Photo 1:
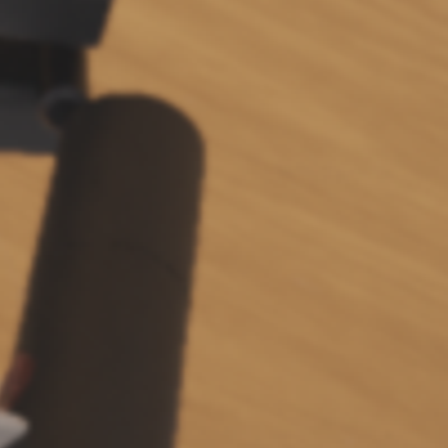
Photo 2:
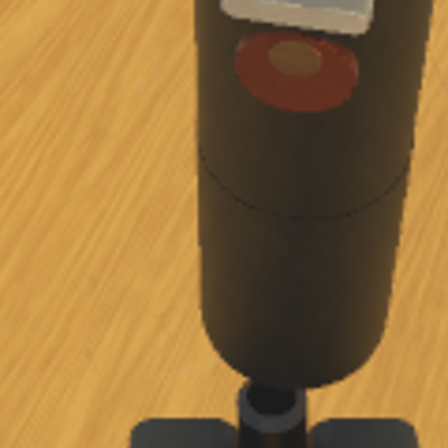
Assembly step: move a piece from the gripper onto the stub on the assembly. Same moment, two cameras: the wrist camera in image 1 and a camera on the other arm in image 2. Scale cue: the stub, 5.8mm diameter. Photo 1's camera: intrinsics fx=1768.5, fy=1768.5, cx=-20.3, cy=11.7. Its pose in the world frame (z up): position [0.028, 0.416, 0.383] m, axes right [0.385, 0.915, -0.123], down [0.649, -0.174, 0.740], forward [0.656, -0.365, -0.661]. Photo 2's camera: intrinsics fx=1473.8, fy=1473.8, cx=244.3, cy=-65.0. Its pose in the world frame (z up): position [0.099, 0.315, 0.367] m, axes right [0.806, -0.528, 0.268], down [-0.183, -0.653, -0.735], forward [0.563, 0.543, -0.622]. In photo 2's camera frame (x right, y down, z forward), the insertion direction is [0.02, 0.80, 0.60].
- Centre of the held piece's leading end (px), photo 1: (132, 150)
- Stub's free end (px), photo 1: (65, 114)
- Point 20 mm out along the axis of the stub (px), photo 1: (70, 237)
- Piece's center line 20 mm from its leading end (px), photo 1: (112, 273)
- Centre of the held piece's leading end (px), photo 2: (293, 305)
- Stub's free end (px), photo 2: (271, 395)
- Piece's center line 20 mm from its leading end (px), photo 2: (302, 166)
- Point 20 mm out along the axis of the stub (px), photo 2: (270, 227)
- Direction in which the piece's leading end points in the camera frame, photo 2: [-0.01, 0.70, 0.72]
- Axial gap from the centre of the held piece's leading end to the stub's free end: 1.6 mm
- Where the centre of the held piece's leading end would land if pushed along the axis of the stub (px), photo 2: (293, 317)
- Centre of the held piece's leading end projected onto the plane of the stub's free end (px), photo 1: (131, 142)
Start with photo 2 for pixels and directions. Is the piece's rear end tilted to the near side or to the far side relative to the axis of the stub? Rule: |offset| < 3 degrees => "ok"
Near side
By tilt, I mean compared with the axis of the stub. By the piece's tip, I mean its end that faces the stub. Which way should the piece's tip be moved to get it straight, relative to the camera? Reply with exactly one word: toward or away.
toward
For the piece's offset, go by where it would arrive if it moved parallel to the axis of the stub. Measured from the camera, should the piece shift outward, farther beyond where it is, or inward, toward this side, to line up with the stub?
Inward
